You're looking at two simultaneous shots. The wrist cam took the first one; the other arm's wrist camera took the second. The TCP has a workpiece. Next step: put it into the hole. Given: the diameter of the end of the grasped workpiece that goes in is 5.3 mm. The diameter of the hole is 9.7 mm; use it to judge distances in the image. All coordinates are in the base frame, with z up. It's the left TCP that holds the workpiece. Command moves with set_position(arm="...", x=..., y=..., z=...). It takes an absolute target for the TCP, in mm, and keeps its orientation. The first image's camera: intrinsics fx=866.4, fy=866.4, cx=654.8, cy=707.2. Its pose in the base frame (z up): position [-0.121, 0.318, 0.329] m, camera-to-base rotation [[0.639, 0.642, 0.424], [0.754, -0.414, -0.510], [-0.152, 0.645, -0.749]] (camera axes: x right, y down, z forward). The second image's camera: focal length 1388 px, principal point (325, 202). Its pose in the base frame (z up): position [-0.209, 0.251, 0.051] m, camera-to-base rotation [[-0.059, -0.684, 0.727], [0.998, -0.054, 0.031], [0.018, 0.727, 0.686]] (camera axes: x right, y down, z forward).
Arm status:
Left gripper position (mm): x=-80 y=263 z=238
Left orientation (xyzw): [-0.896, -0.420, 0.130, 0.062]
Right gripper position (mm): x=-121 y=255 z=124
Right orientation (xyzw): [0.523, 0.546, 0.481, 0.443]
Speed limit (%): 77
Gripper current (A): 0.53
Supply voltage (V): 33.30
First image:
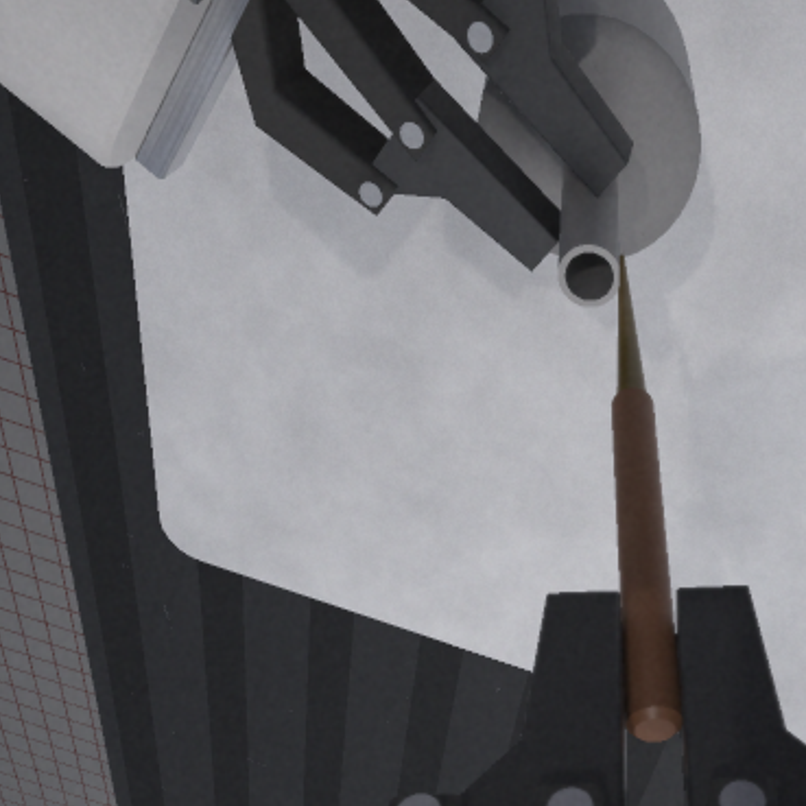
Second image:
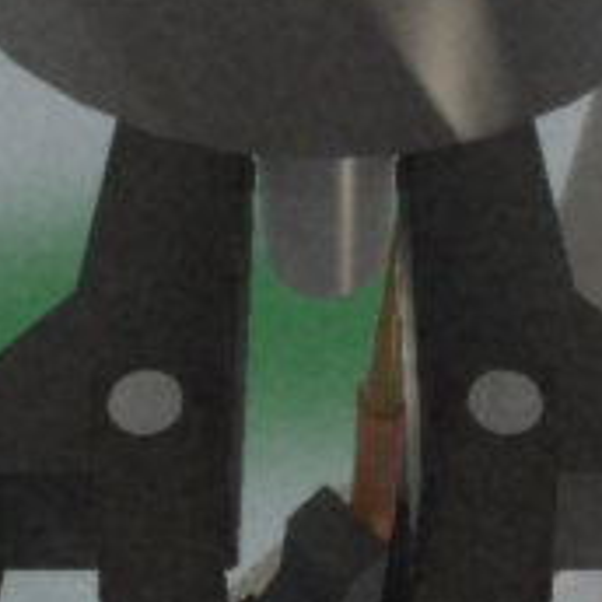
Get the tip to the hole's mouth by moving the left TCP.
set_position(arm="left", x=-81, y=256, z=238)
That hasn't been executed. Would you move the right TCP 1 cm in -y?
set_position(arm="right", x=-121, y=245, z=124)
